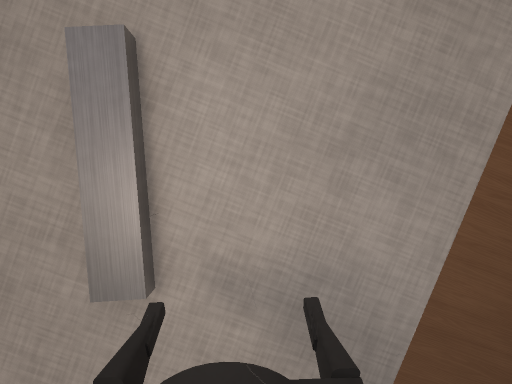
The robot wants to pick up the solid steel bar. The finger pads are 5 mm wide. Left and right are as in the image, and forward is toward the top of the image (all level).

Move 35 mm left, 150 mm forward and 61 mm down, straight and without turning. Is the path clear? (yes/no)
no

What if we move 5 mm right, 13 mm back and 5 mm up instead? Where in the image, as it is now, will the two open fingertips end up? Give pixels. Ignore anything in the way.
(173, 337) and (314, 332)

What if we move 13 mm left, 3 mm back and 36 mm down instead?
(162, 286) and (273, 283)

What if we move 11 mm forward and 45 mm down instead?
(184, 261) and (291, 257)
